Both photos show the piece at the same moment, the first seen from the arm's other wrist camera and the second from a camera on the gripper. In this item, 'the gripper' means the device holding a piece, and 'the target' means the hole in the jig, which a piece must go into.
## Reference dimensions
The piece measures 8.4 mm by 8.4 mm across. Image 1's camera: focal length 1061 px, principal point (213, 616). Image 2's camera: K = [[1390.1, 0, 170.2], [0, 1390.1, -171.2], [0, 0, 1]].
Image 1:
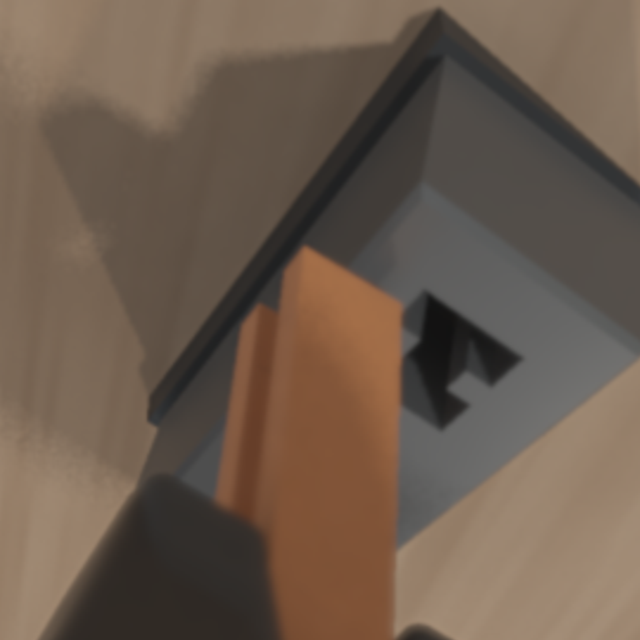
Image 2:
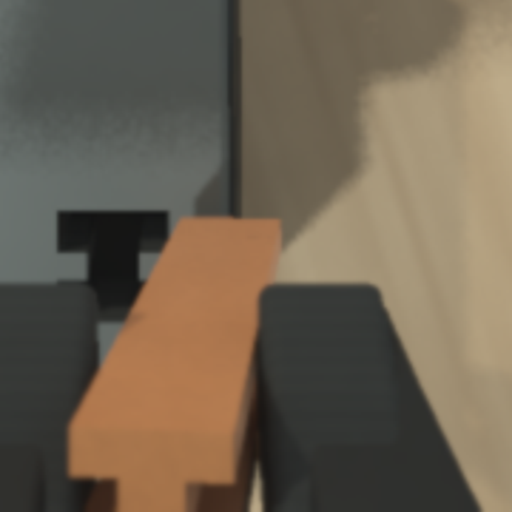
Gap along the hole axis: 2.2 mm
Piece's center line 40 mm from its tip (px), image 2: (168, 460)
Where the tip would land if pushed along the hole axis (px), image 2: (230, 261)
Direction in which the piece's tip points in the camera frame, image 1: [0.12, -0.81, 0.57]
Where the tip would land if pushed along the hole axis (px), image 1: (324, 297)
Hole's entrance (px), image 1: (433, 364)
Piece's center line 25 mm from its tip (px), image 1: (295, 587)
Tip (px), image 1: (320, 314)

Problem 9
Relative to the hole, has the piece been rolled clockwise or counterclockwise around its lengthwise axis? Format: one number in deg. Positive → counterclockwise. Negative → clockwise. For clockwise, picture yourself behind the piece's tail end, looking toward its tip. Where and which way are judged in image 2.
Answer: 0

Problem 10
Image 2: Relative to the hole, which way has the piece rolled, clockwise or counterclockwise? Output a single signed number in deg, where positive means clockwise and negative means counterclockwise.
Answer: 0
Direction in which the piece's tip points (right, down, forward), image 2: [0.13, 0.05, 0.99]
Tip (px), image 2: (231, 268)

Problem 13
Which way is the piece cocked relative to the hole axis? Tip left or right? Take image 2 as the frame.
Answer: Right

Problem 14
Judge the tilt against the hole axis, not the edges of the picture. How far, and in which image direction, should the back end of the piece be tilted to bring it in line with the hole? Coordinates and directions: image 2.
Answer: 7° to the right

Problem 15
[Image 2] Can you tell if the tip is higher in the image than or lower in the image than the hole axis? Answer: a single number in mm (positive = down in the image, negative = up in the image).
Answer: -0.4
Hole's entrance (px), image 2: (113, 266)
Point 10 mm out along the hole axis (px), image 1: (420, 451)
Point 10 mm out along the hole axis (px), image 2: (106, 300)
